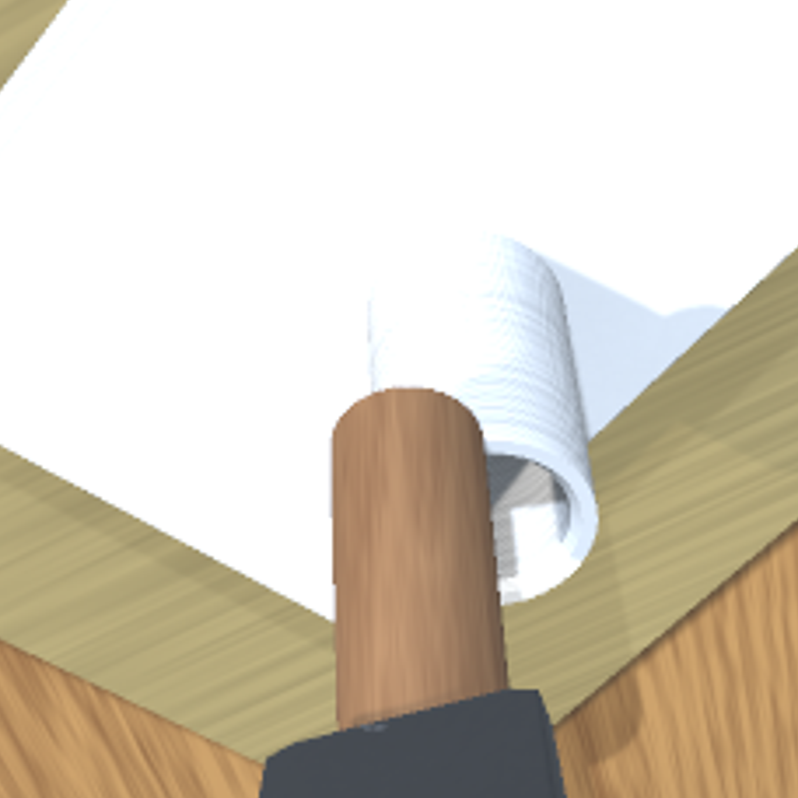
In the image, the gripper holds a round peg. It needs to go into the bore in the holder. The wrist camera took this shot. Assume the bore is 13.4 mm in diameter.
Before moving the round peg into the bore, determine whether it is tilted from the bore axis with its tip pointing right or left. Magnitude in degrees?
0 deg

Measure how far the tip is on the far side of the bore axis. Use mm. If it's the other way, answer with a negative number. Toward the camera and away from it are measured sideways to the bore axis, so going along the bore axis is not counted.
-12.0

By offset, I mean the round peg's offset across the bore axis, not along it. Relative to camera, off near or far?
Near

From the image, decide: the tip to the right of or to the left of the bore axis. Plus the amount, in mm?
5.7 mm left

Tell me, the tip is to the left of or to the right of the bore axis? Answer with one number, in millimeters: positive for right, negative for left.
-5.7

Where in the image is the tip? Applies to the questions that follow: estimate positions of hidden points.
(406, 437)

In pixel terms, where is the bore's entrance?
(488, 526)

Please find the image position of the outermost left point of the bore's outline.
(404, 533)

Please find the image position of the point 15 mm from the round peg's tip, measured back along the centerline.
(415, 576)

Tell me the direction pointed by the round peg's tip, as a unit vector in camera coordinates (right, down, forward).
[-0.09, -0.73, 0.68]
